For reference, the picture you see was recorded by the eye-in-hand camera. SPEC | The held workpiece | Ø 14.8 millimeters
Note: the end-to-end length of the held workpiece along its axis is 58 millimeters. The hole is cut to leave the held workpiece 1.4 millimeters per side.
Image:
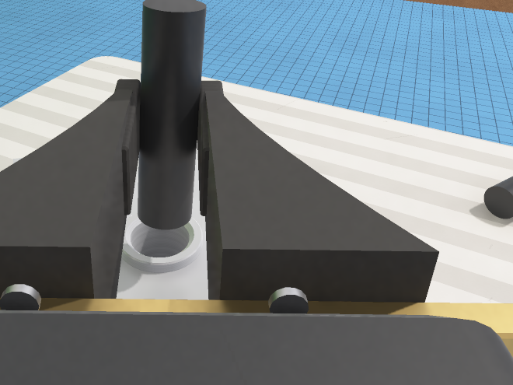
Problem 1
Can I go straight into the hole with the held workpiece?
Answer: No. Swing the held workpiece's rear end 2 degrees to the left and 3 degrees nearer to the camera, pivoting on its tip. Move the held workpiece 1.3 mm to the left and 8.6 mm further from the camera. Then slide it straight in.
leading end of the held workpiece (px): (164, 213)
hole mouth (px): (159, 233)
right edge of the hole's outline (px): (189, 233)
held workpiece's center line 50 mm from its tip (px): (173, 35)
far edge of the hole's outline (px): (160, 214)
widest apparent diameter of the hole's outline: 59 px
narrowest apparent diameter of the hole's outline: 39 px
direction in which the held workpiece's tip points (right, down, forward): [-0.06, 0.92, 0.39]
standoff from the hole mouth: 14.2 mm
